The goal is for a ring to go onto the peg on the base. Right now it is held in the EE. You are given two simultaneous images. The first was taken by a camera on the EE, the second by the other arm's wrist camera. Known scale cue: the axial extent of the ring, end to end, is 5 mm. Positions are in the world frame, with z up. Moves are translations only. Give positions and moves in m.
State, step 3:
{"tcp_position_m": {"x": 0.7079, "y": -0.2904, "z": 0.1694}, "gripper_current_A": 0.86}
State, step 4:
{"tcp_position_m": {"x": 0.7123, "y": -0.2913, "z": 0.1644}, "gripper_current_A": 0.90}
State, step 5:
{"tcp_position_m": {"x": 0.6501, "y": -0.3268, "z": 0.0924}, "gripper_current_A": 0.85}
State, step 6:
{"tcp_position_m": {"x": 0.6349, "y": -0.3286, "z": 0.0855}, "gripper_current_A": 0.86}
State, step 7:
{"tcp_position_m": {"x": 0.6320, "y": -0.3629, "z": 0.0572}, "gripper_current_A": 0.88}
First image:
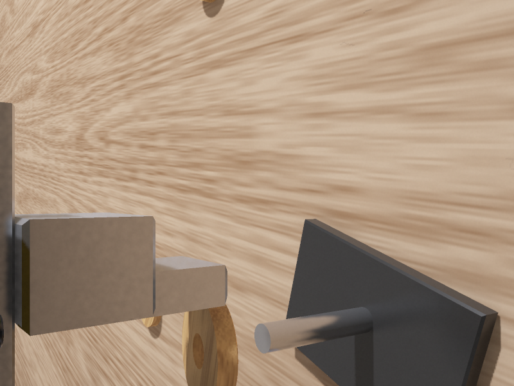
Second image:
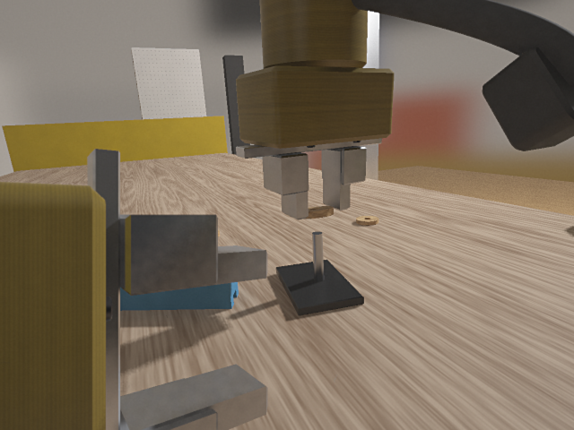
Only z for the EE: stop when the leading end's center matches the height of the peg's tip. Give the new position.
{"x": 0.6320, "y": -0.3629, "z": 0.0447}
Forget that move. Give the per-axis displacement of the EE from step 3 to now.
{"x": -0.0759, "y": -0.0725, "z": -0.1122}
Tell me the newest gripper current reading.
0.88 A
